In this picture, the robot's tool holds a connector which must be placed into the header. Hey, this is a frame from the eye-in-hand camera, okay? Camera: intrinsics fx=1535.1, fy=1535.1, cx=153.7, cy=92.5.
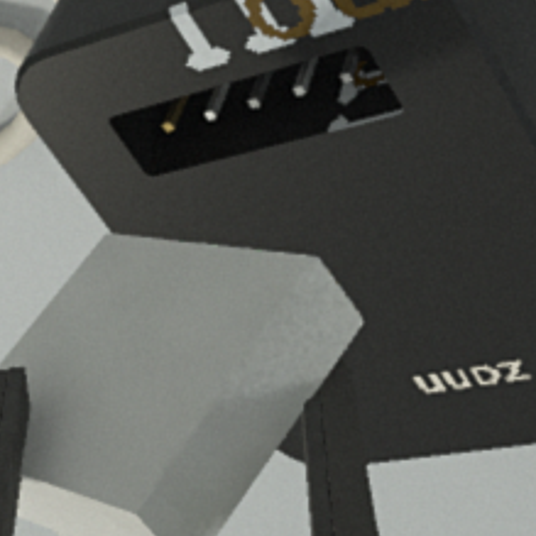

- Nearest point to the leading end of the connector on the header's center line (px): (198, 246)
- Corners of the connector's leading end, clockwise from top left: (104, 230), (318, 253), (368, 322), (150, 288)

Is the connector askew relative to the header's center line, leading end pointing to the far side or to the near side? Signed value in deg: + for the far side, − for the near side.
-16.8

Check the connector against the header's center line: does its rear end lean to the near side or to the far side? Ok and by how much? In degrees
Far side, 16.8 deg
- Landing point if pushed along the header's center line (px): (275, 140)
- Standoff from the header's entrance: 15 mm

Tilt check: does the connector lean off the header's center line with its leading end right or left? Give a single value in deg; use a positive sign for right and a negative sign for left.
15.3

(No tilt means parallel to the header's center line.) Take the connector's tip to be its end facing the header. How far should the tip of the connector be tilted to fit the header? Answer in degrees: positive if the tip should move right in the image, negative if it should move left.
-15.3°
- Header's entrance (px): (249, 115)

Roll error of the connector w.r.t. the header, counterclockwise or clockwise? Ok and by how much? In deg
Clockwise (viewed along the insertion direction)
Counterclockwise, 2.5 deg

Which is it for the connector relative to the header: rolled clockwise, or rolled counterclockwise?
Counterclockwise

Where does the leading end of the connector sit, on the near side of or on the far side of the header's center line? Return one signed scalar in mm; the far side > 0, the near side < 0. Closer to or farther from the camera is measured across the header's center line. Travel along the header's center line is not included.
2
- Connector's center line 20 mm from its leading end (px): (60, 493)
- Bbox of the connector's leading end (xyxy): [104, 230, 368, 322]
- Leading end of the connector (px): (226, 272)
